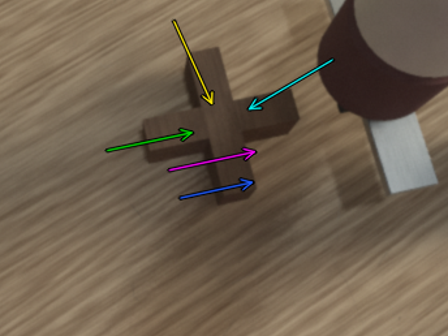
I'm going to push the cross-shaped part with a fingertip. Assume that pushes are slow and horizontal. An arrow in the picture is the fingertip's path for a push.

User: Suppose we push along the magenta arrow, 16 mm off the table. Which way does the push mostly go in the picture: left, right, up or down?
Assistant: right

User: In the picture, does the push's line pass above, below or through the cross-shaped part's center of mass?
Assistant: Below it

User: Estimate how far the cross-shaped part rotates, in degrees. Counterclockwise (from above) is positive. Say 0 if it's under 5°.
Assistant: 32
